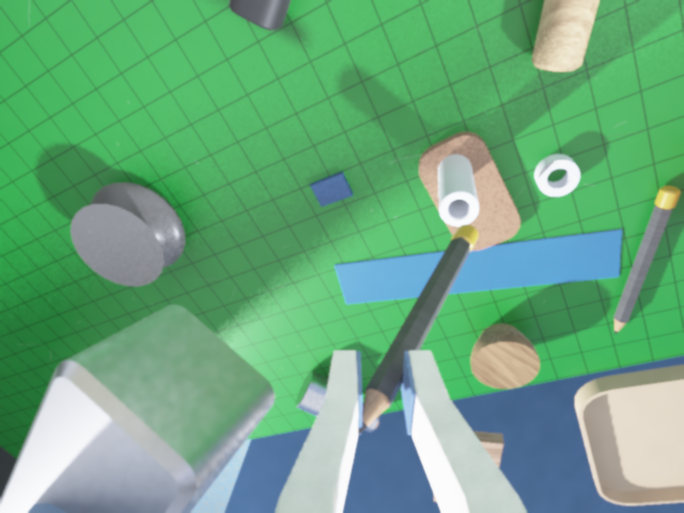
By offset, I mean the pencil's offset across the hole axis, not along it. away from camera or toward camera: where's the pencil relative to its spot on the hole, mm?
toward camera, 1 mm

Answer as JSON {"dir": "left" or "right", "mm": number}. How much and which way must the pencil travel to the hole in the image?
{"dir": "left", "mm": 3}

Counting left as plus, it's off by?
-3 mm

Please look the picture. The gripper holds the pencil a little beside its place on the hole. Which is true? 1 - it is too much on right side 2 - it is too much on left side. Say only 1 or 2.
1

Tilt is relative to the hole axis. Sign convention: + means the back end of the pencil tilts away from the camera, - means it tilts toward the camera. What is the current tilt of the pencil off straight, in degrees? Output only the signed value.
+3

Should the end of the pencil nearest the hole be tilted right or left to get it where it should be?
left

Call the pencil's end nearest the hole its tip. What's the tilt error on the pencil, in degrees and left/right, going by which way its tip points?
21° right

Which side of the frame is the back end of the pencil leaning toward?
Left
